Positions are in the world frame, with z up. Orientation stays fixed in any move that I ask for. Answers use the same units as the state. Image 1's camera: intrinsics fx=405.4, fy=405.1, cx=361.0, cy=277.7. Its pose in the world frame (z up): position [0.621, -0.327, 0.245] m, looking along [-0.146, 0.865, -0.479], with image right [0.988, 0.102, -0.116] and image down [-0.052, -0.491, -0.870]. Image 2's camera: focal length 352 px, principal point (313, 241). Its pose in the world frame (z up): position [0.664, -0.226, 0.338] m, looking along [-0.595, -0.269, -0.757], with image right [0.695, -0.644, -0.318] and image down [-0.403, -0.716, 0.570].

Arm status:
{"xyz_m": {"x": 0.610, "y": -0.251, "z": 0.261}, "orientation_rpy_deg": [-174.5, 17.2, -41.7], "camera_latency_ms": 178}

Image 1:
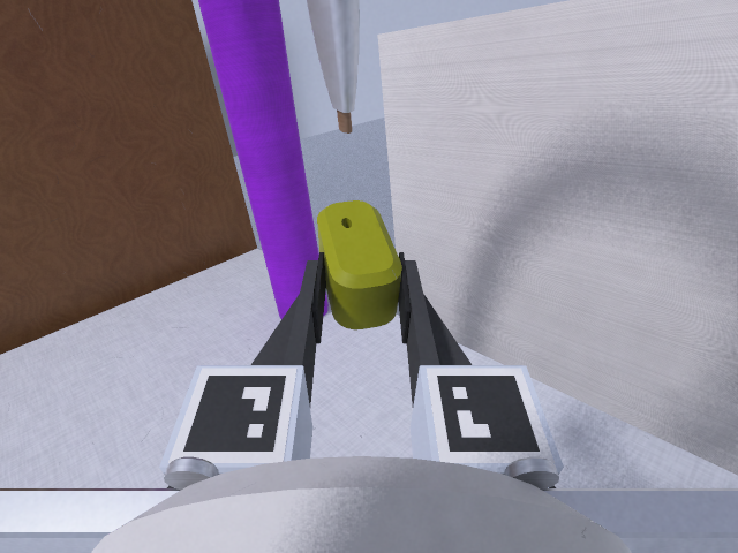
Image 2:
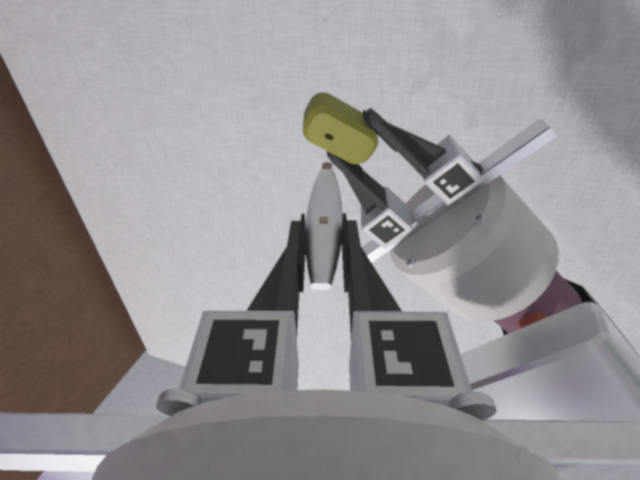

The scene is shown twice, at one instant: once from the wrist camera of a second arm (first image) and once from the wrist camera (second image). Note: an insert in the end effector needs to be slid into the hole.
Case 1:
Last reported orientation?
[-174.5, 17.2, -41.7]
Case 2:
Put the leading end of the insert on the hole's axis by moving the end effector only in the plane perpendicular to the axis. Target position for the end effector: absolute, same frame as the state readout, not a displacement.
{"x": 0.610, "y": -0.252, "z": 0.261}
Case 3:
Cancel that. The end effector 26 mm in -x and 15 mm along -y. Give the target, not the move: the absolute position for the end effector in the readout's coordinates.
{"x": 0.584, "y": -0.266, "z": 0.261}
